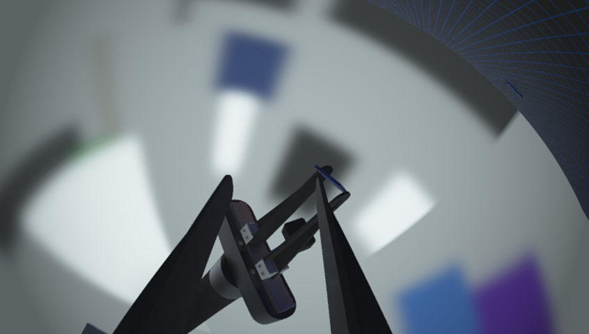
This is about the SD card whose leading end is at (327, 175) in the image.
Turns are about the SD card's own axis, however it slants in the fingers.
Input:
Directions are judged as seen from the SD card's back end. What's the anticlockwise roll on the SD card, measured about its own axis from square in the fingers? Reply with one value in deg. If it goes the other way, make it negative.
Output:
-16.1

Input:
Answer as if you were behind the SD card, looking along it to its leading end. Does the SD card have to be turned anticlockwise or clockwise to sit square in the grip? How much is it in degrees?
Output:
16.1 degrees anticlockwise

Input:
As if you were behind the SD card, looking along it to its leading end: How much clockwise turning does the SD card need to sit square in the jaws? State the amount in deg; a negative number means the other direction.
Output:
-16.1
